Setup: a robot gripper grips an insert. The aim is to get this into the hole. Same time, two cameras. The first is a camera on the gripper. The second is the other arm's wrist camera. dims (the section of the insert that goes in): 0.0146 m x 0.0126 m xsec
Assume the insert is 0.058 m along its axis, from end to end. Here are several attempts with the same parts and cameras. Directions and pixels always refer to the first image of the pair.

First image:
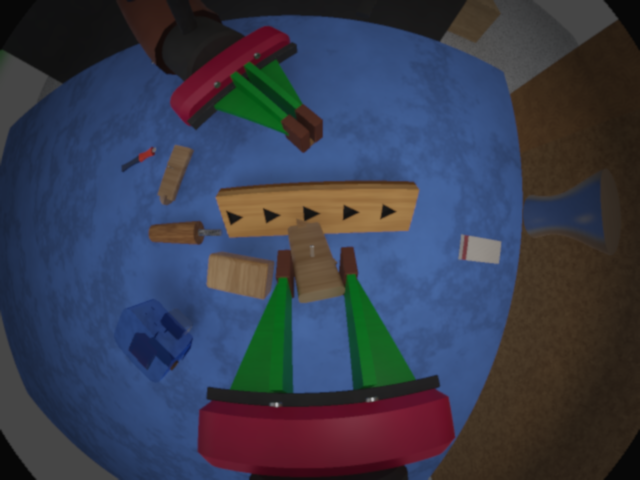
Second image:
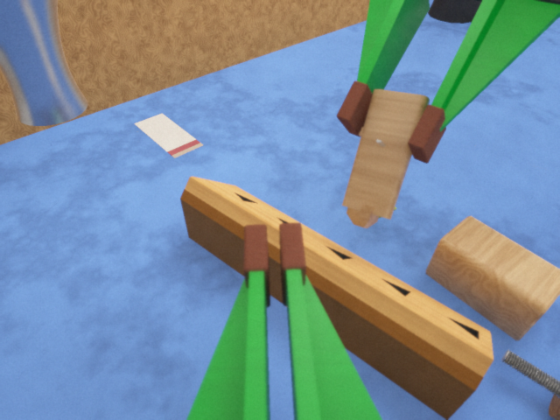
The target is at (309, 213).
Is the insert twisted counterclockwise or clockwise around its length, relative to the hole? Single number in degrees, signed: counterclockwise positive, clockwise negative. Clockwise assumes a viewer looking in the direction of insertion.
0.0
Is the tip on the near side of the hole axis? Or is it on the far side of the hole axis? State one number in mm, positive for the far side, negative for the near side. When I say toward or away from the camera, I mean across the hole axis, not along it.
-4.3
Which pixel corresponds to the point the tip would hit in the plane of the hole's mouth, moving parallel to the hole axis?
(303, 208)
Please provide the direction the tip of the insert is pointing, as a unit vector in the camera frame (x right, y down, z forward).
[-0.22, -0.66, 0.72]
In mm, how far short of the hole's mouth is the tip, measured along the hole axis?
16.1 mm

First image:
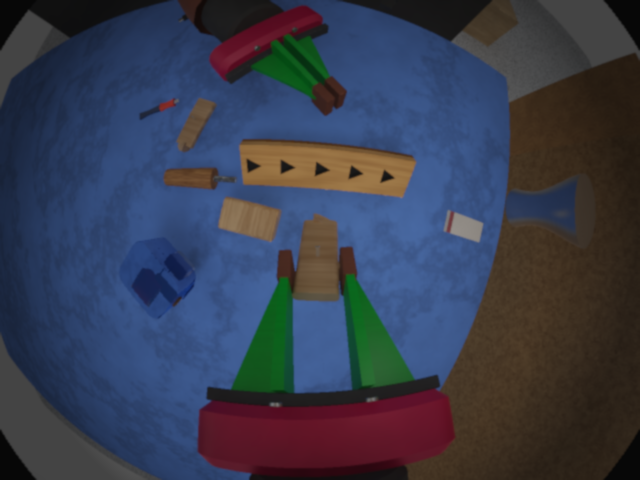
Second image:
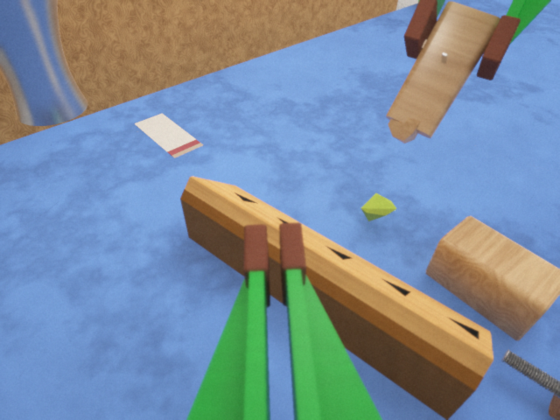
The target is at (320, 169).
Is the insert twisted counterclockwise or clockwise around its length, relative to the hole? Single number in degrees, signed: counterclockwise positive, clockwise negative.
6.8
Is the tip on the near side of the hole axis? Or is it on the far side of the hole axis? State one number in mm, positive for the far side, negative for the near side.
3.2
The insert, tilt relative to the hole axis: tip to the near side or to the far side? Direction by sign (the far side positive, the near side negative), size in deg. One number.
-0.1
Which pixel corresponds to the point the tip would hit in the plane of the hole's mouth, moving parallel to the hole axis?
(320, 172)
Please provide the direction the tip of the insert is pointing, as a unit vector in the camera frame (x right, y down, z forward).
[0.05, -0.74, 0.67]
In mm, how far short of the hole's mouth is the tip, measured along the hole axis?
57.1 mm

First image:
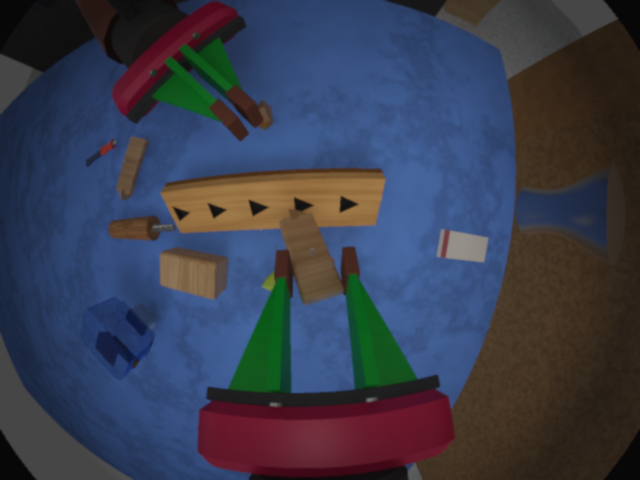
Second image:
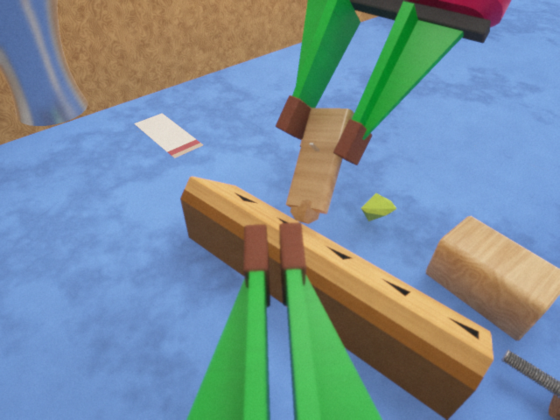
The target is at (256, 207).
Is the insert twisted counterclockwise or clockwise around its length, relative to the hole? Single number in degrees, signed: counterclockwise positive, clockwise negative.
-5.2
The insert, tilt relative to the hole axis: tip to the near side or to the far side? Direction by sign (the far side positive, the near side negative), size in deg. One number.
-7.9
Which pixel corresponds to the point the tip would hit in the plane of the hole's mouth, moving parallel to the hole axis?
(293, 207)
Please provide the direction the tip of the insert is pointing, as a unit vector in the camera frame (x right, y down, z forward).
[-0.33, -0.82, 0.47]
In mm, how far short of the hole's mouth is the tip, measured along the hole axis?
4.3 mm
